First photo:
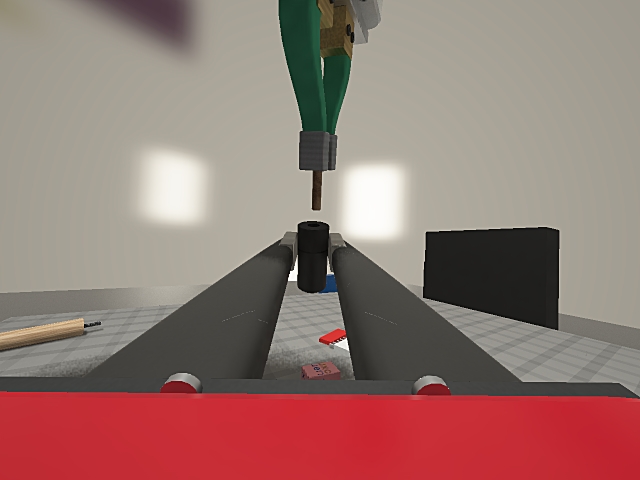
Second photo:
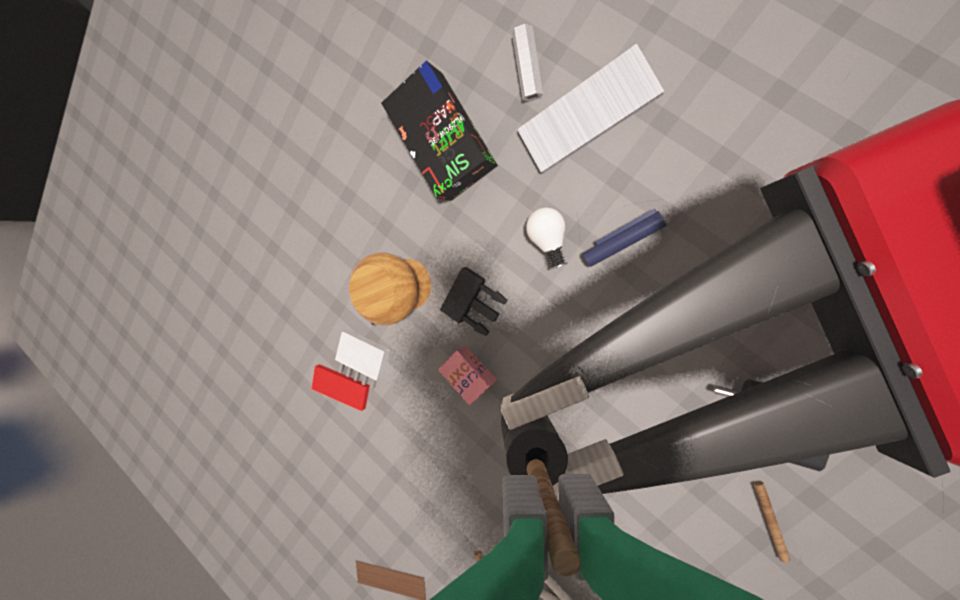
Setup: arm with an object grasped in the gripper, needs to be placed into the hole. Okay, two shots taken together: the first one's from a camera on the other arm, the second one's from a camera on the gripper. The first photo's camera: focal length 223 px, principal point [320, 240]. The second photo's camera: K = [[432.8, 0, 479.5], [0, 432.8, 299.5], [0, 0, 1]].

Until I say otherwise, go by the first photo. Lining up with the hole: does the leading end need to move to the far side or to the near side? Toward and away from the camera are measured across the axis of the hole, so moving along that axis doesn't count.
Near side
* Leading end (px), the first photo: [316, 209]
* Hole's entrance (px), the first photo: [313, 225]
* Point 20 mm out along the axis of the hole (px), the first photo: [314, 193]
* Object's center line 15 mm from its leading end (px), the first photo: [317, 185]
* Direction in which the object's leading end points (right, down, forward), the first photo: [-0.04, 0.94, 0.35]
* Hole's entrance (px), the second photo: [537, 459]
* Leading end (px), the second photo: [535, 468]
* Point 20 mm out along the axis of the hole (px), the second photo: [546, 484]
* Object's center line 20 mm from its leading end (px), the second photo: [545, 497]
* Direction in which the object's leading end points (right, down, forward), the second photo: [0.01, 0.01, 1.00]
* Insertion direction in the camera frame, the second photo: [0.01, 0.01, 1.00]
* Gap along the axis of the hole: 9.8 mm
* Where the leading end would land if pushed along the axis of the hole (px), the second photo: [532, 457]
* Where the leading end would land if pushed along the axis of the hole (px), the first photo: [315, 224]
